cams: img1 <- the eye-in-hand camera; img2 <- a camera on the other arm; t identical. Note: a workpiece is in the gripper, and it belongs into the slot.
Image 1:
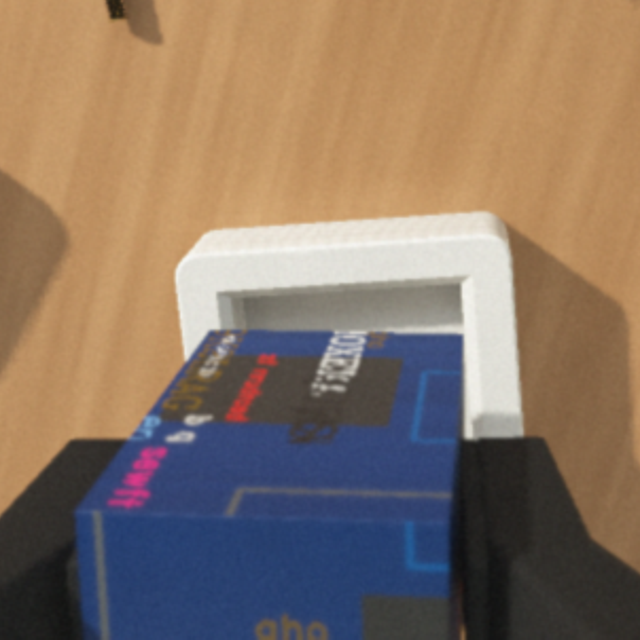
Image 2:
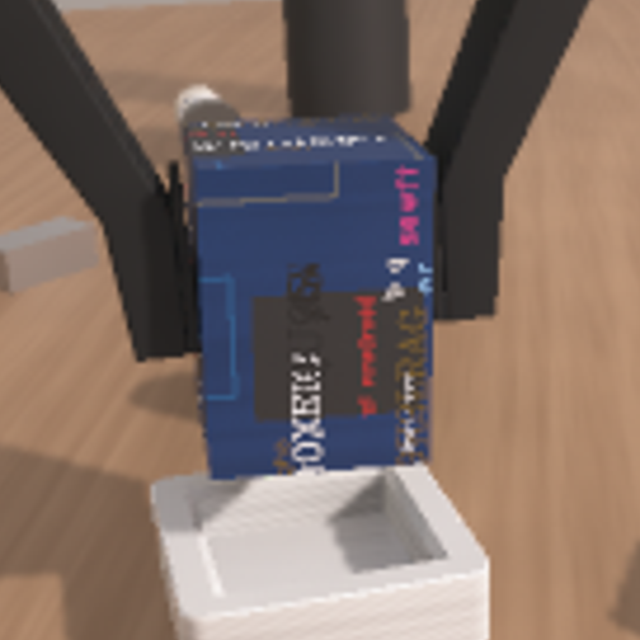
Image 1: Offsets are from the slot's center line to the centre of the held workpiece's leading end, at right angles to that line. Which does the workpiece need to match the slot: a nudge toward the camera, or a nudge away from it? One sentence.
It needs a nudge away from the camera.
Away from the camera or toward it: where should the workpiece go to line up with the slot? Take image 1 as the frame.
Away from it
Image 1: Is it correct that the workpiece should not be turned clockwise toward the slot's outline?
Yes
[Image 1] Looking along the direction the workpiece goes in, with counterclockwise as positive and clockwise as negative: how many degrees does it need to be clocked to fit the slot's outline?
4°
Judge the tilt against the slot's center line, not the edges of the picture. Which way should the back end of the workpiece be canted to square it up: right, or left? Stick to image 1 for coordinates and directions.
It should be canted right.
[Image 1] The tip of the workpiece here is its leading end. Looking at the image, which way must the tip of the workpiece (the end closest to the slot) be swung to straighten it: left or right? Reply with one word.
left
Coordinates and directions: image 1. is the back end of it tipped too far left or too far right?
left
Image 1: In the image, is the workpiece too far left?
Yes
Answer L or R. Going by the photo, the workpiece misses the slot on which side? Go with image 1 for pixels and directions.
L
